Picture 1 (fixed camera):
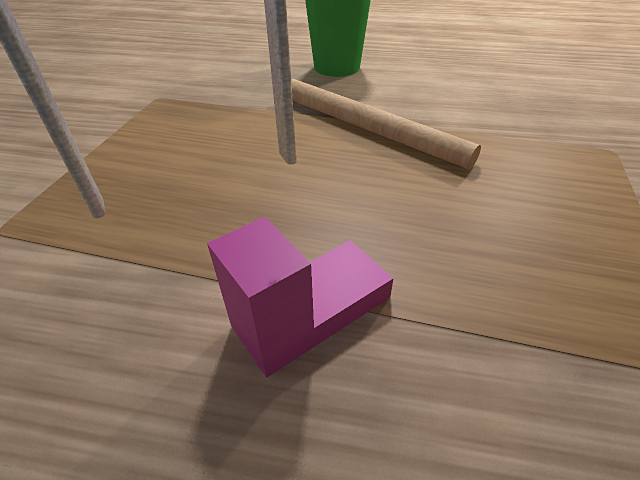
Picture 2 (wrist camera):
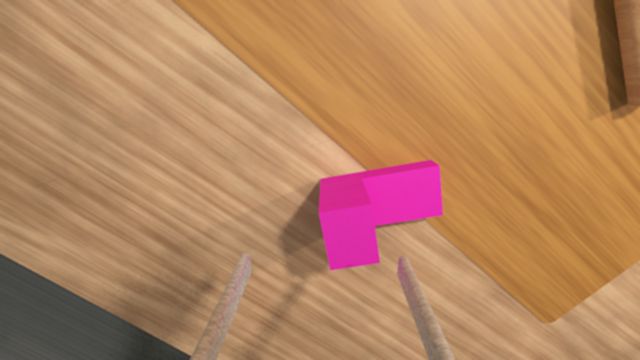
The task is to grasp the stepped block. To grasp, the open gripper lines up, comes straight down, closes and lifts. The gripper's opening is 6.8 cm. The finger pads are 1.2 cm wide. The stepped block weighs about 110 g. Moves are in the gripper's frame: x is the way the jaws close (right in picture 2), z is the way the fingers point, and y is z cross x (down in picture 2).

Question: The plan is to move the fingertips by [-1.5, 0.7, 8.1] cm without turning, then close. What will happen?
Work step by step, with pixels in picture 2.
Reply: Open fingertips: [256, 208] and [349, 210]
Their height above the table: 2.5 cm
Way in: a finger hits the stepped block at [355, 244].
Answer: A finger hits the stepped block on the way in.
